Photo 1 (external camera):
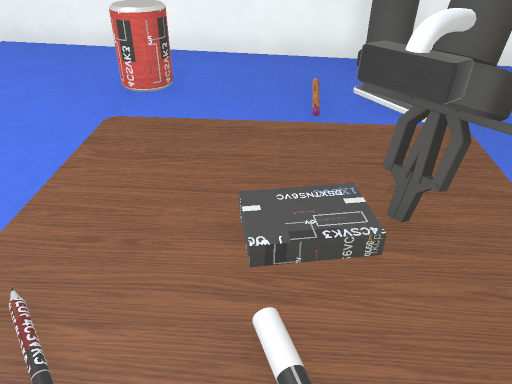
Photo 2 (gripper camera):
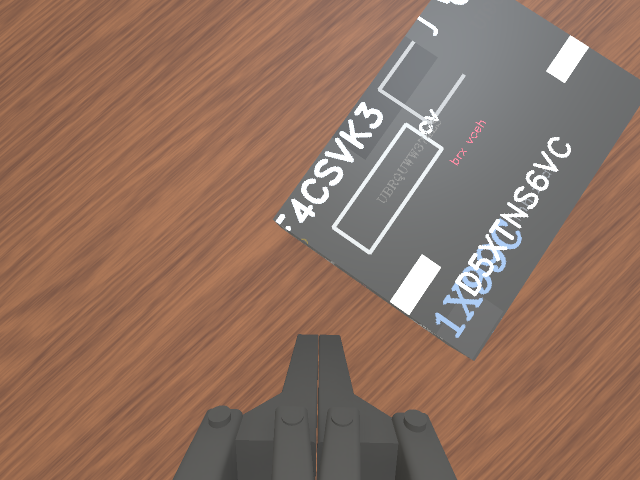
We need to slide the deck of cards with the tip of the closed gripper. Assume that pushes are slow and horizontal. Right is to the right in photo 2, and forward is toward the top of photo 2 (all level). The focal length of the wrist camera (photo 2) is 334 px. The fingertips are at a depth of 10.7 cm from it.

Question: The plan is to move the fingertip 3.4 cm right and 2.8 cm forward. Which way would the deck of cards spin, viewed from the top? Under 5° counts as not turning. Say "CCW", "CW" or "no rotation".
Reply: CCW
